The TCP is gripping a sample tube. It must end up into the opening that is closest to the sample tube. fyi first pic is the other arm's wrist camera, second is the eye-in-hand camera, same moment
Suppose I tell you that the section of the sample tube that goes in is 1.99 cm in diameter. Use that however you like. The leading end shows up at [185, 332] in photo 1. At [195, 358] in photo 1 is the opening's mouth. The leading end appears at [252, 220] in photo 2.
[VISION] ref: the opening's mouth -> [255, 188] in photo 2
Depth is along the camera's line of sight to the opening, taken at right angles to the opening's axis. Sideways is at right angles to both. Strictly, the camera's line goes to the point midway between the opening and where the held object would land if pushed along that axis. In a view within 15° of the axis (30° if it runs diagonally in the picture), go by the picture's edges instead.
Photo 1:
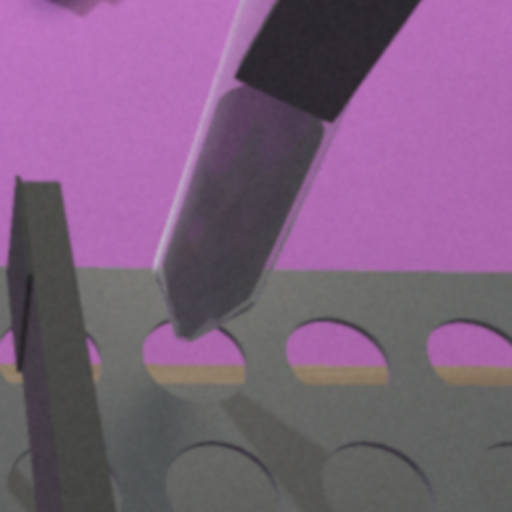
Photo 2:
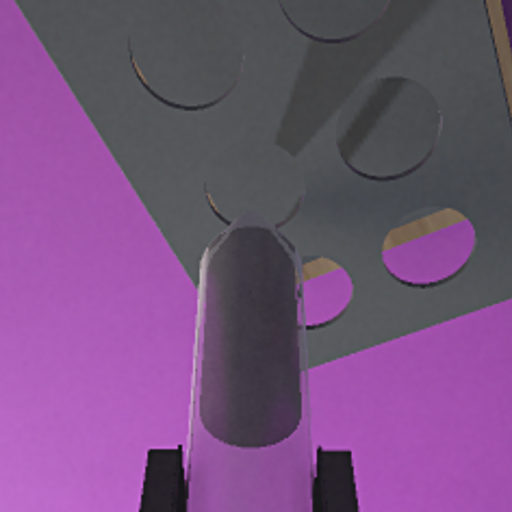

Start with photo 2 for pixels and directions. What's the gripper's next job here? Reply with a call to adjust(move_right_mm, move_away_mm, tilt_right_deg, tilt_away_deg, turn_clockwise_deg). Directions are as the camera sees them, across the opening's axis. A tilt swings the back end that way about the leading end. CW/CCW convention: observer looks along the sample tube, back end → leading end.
adjust(0.6, -3.6, 0, 0, 0)
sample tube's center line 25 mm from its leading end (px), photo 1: [218, 250]
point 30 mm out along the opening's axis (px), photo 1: [235, 263]
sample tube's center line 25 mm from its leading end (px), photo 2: [251, 295]
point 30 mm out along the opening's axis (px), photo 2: [255, 276]
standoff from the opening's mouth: 6 mm
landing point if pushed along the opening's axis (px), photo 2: [252, 204]
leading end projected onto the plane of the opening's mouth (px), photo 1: [178, 349]
